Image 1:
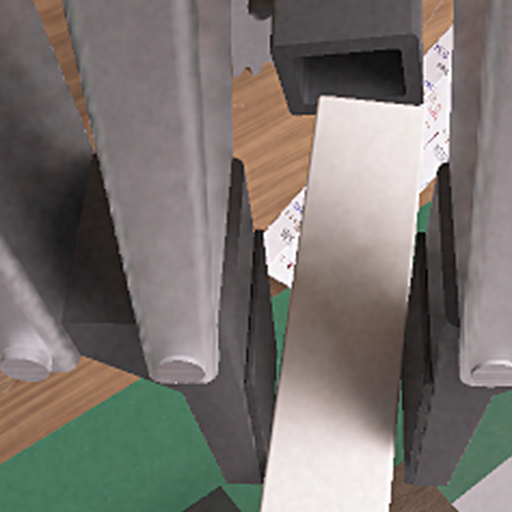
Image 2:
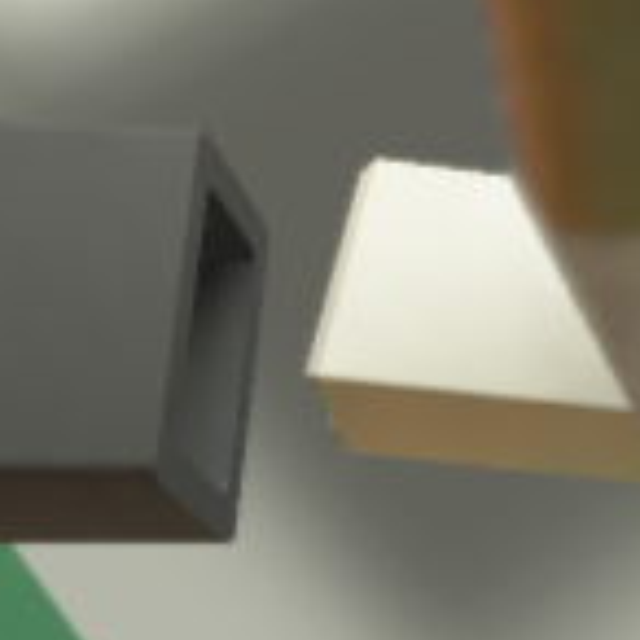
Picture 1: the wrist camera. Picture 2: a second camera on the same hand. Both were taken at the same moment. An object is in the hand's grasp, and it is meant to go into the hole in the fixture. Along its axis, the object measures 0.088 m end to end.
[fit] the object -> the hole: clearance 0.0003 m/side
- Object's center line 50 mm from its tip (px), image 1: (335, 427)
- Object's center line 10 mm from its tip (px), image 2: (507, 323)
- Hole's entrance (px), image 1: (350, 77)
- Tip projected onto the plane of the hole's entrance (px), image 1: (372, 81)
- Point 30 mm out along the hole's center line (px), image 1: (348, 248)
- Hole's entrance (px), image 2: (218, 342)
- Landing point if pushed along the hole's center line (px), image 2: (229, 301)
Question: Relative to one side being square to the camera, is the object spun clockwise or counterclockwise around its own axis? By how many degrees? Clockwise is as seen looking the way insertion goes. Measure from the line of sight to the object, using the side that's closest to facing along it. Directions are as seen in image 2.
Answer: Clockwise, 29°
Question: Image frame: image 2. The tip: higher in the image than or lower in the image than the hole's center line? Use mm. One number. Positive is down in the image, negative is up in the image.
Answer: -2.7
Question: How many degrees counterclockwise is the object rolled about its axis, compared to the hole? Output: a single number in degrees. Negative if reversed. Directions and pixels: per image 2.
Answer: -9
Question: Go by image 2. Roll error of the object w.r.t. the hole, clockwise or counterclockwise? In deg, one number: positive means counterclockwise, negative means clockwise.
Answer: -9
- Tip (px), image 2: (346, 304)
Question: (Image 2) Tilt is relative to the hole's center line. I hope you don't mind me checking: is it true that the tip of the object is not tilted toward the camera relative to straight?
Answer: Yes
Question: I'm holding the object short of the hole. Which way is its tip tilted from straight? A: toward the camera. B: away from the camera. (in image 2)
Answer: B
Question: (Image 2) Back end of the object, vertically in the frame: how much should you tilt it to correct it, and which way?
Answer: 5°, up
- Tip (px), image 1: (372, 118)
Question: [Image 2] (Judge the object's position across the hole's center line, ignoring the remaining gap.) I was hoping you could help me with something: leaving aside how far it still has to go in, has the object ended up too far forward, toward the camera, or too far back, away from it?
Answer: back
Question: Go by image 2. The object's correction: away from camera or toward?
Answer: Toward the camera.
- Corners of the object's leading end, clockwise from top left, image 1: (323, 94), (422, 105), (417, 141), (324, 131)
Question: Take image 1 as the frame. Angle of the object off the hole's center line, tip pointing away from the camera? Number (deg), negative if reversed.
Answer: 0
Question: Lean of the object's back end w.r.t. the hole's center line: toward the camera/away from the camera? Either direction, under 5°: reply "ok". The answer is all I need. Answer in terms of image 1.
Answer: ok
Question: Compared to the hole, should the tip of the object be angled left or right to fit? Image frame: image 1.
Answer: Left.
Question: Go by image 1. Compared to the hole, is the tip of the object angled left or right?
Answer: Right.
